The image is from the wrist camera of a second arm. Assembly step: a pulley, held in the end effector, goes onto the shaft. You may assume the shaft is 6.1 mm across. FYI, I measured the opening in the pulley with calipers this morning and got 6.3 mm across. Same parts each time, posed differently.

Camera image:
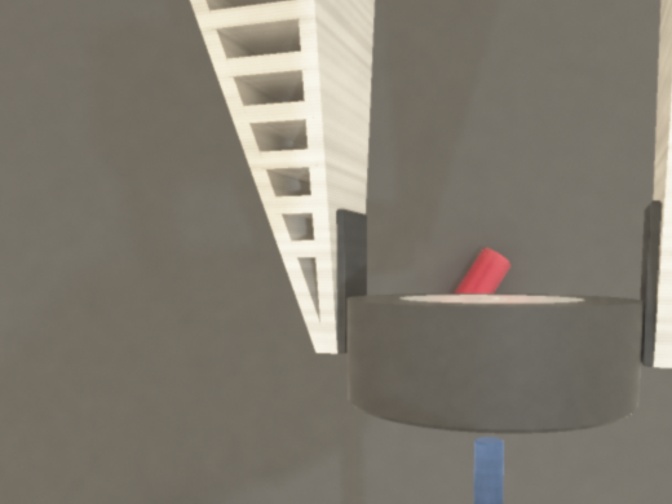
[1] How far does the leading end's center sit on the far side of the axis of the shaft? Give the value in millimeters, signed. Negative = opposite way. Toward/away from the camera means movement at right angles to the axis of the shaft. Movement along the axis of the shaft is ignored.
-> -3.6
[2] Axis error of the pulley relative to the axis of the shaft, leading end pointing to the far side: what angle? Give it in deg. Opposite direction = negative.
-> 0.8
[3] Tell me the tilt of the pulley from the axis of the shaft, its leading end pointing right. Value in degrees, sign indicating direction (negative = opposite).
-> -0.3
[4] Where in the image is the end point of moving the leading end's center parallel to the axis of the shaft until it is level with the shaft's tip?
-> (487, 444)
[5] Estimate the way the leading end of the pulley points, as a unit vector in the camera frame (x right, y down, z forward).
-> [0.00, 0.99, 0.12]

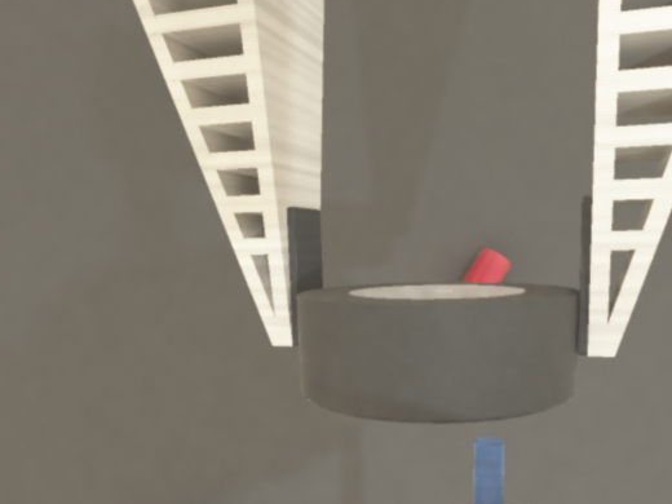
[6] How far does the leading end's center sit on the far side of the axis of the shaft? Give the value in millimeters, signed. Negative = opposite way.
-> 1.3
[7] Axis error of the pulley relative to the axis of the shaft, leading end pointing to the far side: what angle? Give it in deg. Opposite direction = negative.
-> 3.4
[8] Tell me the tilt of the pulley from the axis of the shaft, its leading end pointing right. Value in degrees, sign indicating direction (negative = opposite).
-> 0.6
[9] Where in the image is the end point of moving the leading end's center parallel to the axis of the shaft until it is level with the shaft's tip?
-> (437, 437)
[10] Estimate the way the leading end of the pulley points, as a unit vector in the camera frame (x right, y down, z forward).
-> [0.02, 0.99, 0.17]
